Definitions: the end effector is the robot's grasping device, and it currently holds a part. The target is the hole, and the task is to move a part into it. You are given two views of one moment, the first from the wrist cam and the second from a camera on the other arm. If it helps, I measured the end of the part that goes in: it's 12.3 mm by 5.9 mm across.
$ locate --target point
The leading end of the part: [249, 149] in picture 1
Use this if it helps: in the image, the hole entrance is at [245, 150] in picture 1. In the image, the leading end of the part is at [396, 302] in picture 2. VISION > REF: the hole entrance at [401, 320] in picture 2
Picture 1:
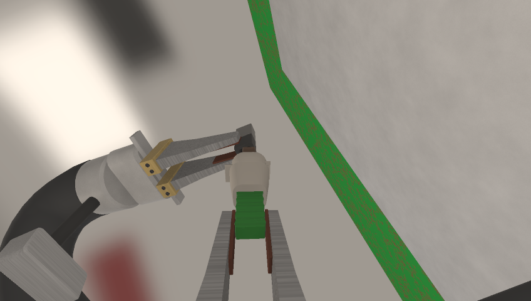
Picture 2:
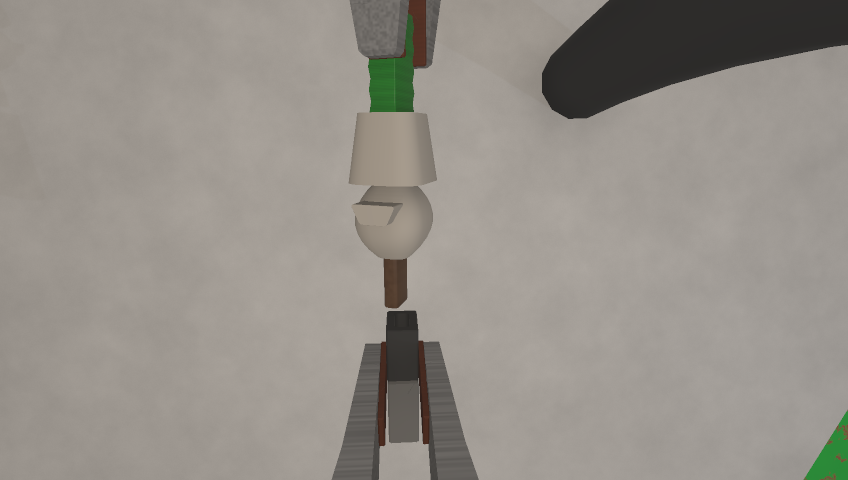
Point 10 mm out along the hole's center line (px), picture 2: [401, 296]
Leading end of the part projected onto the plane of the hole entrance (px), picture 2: [396, 314]
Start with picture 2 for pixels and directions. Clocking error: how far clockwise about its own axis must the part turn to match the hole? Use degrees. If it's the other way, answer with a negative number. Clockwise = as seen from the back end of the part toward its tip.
-22.7
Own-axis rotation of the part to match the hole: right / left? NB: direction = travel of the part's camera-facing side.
Right
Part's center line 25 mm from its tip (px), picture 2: [395, 243]
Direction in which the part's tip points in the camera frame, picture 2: [0.00, 0.97, 0.24]
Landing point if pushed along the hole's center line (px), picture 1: [249, 147]
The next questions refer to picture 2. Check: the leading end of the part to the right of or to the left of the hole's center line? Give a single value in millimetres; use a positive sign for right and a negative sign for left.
-2.2
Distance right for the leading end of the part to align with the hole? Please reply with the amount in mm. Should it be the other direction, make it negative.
2.2
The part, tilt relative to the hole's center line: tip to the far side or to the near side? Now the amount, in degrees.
0.2 degrees to the near side
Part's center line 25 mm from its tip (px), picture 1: [249, 162]
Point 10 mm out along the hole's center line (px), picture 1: [245, 155]
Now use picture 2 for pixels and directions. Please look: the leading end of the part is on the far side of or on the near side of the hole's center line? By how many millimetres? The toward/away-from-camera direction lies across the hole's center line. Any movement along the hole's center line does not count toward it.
5.0 mm to the far side
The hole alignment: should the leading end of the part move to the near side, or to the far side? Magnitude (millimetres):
5.0 mm to the near side
